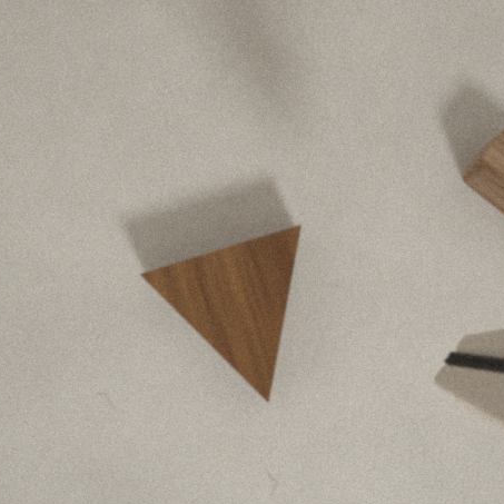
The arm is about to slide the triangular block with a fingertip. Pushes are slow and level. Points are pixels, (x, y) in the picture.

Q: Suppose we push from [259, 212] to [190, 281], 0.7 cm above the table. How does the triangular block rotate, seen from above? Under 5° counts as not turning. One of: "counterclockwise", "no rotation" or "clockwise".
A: counterclockwise
